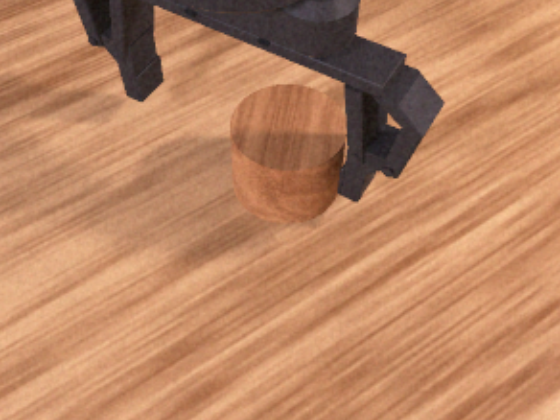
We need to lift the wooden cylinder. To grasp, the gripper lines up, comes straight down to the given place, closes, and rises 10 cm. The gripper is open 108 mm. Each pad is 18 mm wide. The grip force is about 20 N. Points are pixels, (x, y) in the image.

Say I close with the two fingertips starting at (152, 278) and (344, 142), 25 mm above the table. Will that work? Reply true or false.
false
